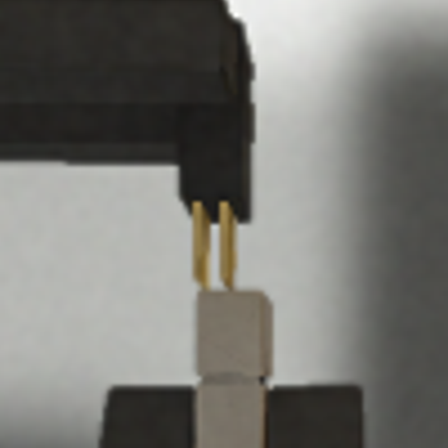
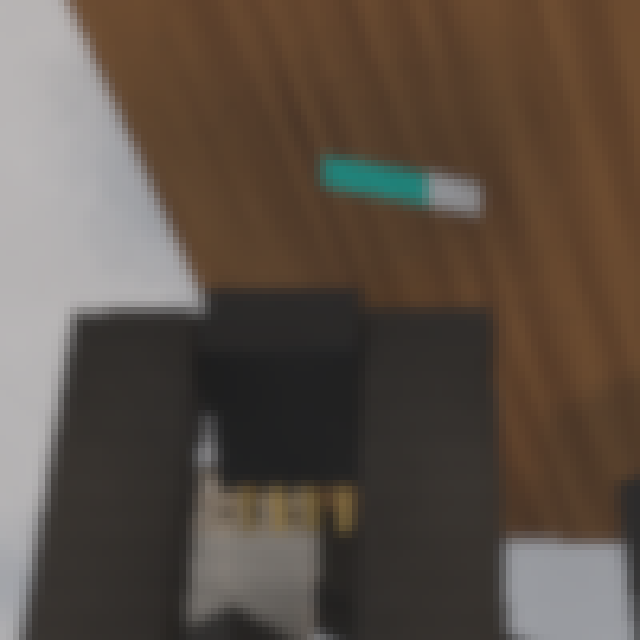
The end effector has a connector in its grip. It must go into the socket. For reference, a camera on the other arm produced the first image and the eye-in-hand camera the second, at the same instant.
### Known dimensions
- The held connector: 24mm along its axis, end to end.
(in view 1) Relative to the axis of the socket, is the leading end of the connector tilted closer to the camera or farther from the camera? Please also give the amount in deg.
4° closer

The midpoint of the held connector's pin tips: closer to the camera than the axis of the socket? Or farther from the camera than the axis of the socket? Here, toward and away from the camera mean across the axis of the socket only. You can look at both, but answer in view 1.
Closer

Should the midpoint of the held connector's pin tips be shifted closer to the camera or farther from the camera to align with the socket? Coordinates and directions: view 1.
Farther
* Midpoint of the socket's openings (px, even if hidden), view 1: (236, 294)
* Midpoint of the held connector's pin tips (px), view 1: (214, 285)
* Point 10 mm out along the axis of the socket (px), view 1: (237, 193)
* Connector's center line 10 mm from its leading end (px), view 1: (216, 181)
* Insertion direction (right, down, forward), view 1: [-0.02, 1.00, 0.09]
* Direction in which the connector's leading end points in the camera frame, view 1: [-0.02, 1.00, 0.02]
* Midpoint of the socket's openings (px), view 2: (244, 500)
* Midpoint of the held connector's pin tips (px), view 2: (297, 516)
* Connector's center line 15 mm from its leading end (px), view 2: (286, 395)
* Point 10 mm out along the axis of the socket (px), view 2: (242, 422)
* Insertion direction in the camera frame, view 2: [-0.05, 0.61, 0.79]
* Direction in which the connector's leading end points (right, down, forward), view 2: [0.02, 0.61, 0.79]
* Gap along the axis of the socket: 0.04 cm
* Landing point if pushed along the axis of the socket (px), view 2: (297, 519)
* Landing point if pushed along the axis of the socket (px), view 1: (214, 290)
